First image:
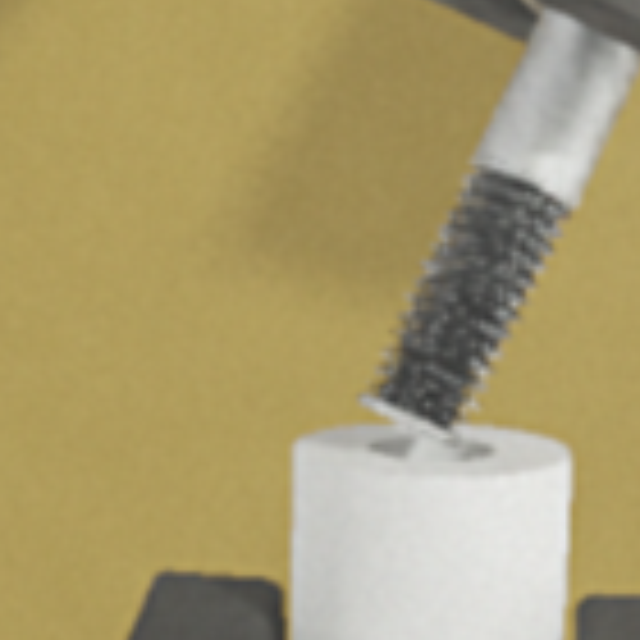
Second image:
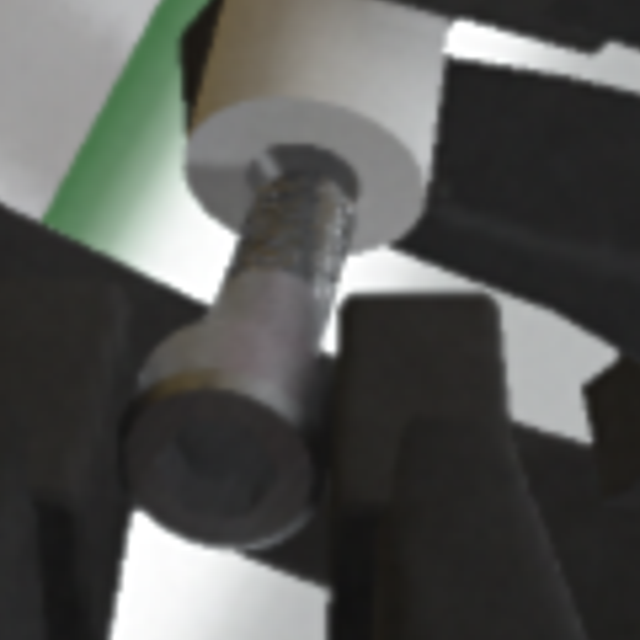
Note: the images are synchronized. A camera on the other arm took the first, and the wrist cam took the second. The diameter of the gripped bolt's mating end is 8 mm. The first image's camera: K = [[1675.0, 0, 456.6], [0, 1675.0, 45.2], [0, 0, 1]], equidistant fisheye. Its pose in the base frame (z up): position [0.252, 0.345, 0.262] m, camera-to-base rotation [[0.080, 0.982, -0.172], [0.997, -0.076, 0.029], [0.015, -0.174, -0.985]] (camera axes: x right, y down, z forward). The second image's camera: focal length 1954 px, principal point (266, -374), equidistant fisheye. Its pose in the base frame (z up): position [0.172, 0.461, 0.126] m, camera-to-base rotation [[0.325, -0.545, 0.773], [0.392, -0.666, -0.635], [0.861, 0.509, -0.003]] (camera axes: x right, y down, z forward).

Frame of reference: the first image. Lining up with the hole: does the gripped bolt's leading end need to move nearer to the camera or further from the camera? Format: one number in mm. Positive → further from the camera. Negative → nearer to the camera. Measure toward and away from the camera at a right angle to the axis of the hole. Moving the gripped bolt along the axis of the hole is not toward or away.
1.1

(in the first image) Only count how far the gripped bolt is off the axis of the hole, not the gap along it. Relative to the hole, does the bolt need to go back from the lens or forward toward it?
Back from the lens, 1.1 mm.

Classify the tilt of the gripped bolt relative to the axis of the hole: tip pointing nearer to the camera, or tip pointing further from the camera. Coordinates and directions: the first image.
Nearer

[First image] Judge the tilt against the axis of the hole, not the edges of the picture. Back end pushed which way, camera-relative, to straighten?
Toward the camera.
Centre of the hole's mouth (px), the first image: (432, 448)
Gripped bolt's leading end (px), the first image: (407, 425)
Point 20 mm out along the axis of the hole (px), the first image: (441, 151)
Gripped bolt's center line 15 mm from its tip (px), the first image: (504, 224)
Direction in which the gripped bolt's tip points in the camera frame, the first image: [-0.43, 0.87, -0.23]
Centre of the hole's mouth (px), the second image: (303, 181)
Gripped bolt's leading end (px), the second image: (302, 217)
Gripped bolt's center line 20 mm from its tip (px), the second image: (263, 333)
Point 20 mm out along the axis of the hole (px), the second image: (258, 397)
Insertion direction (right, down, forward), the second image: [0.16, -0.53, 0.83]
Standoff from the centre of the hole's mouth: 1.8 mm
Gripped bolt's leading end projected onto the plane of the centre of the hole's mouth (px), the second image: (306, 199)
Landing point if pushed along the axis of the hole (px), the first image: (406, 451)

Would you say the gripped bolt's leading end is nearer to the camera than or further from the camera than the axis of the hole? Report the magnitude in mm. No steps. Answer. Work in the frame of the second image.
2.0 mm further

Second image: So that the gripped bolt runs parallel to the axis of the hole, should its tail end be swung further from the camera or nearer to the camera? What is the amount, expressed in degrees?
26.6 deg further
